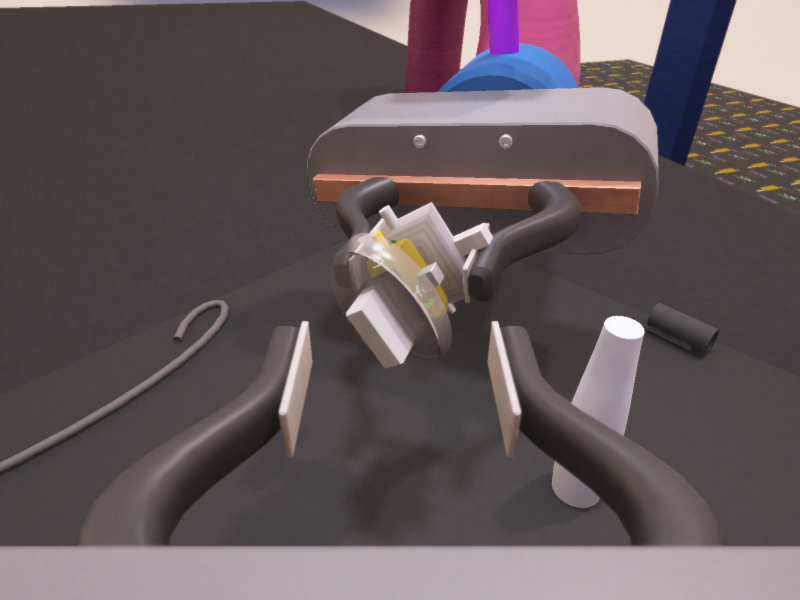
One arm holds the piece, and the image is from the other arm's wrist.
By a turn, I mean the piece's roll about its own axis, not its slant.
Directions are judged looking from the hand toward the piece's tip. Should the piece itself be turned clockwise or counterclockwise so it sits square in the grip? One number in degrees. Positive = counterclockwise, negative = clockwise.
28

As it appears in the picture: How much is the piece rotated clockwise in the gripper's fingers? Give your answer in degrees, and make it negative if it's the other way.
-28

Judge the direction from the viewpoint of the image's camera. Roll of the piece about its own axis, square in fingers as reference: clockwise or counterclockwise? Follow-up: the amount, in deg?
28 deg counterclockwise

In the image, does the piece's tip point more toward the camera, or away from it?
toward
